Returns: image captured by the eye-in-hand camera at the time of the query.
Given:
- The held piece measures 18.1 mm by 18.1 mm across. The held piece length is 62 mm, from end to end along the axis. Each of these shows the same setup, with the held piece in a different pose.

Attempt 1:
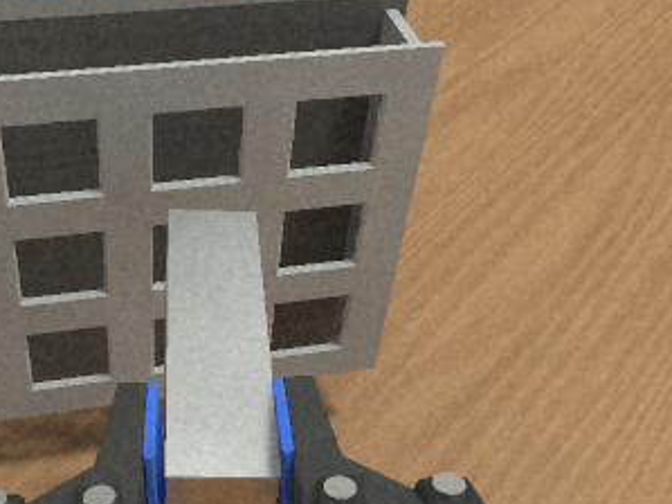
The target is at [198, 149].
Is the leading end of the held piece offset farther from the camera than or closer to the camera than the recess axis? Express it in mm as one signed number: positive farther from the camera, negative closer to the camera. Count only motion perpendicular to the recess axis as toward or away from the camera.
+8.8
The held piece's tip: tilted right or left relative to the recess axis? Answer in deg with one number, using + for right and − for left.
+10
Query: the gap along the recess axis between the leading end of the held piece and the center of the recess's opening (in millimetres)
20.3

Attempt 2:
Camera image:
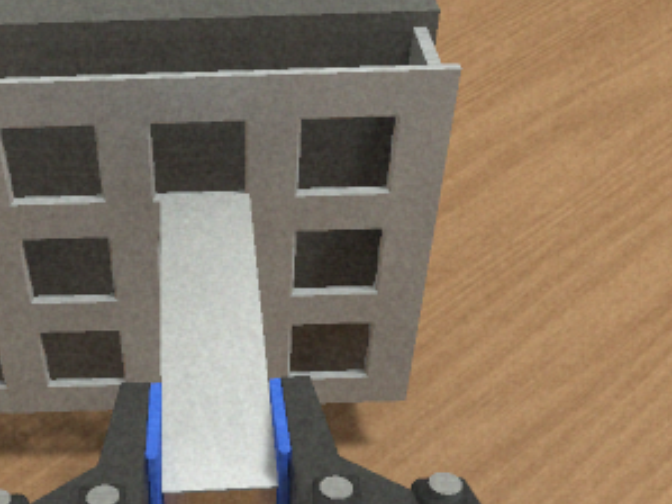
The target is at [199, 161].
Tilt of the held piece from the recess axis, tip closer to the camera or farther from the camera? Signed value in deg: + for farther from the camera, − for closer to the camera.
-7
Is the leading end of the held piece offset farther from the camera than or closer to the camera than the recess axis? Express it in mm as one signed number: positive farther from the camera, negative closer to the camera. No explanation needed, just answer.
+4.0
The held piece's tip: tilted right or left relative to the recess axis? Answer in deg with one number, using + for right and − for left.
-1
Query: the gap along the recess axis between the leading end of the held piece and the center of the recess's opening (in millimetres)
16.0

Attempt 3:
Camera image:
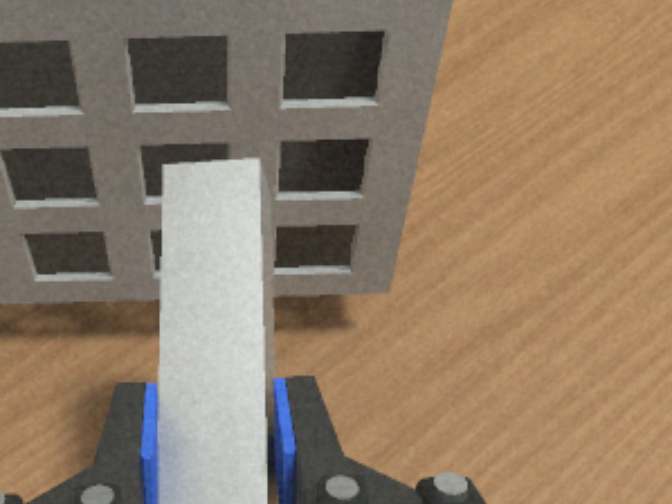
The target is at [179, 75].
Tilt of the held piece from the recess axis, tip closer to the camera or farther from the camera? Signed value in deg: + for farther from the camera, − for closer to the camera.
-18
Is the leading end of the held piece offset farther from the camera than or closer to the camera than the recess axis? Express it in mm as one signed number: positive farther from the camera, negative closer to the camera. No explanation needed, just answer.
+2.1
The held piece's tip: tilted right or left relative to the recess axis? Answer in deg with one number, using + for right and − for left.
+1
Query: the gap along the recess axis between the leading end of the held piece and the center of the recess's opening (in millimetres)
26.7

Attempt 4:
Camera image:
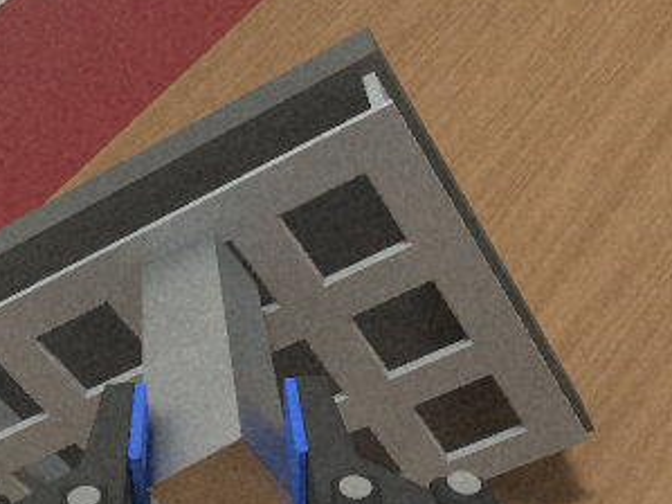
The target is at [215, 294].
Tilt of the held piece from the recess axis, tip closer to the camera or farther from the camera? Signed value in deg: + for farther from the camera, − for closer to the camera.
+4
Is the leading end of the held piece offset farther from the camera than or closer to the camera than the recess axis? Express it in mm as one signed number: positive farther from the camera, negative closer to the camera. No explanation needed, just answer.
-5.7
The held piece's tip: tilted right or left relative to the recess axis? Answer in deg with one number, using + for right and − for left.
-4
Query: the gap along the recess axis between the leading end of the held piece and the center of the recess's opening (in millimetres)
1.1

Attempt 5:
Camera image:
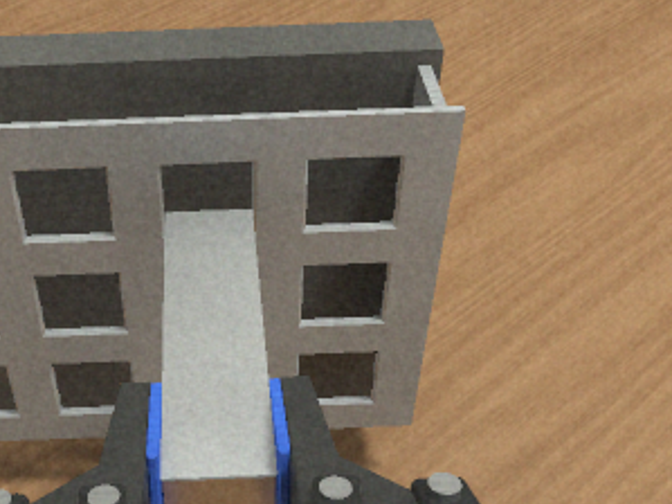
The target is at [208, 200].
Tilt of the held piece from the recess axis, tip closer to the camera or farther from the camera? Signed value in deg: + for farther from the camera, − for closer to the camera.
0
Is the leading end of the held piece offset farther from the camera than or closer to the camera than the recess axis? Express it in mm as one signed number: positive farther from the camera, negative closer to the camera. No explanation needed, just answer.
0.0
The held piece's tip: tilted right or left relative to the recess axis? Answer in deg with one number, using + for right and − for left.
0
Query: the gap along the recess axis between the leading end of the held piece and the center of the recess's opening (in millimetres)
13.2

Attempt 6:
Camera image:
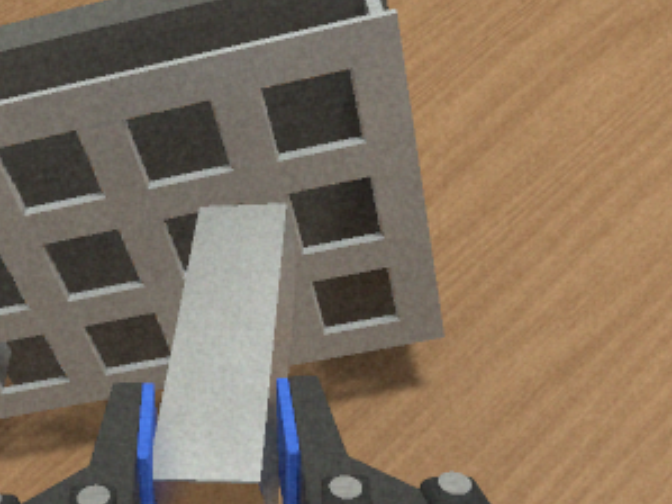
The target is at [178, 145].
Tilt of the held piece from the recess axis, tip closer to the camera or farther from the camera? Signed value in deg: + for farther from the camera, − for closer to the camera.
-2
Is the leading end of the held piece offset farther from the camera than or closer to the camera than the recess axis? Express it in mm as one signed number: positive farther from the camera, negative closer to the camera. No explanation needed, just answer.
+1.0
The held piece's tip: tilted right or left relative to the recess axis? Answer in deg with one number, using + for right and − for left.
+9
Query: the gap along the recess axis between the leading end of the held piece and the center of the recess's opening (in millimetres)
30.8

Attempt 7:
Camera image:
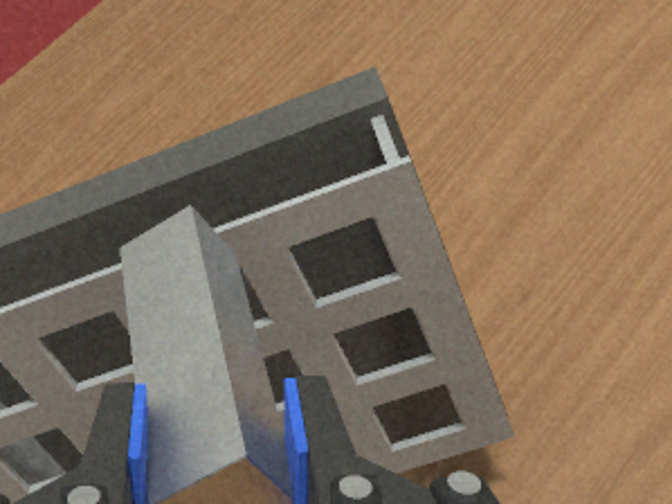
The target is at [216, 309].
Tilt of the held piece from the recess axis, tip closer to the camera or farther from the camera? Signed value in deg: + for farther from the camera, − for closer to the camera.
+1
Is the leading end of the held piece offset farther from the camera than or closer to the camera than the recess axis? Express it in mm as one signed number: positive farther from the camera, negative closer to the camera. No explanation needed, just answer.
-26.5
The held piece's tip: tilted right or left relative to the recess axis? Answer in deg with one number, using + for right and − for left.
-5
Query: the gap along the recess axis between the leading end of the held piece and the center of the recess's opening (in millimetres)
7.1
